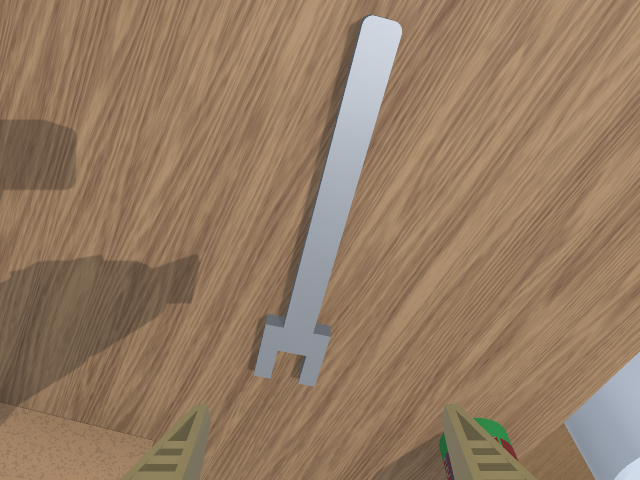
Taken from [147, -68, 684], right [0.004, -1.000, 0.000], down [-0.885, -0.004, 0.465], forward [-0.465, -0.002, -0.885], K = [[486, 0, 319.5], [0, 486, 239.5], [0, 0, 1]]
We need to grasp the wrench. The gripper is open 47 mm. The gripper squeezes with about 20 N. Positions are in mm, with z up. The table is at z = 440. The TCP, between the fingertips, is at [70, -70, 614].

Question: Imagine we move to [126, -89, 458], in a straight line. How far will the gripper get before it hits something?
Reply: All the way

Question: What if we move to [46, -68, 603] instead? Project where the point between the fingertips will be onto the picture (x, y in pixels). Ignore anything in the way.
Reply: [318, 452]

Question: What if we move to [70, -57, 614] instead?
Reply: [262, 413]
